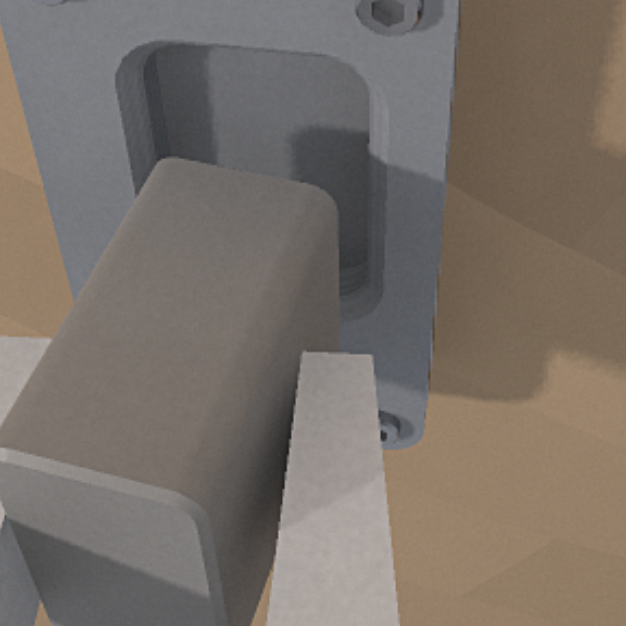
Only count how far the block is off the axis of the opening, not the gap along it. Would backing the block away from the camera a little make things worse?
Yes
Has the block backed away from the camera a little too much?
Yes
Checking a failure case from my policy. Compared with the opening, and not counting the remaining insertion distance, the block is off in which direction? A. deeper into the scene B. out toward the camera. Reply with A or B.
A
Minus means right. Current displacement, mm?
-1.7 mm
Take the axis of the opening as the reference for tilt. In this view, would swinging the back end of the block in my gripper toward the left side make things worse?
Yes
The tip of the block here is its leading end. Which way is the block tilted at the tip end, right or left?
Right
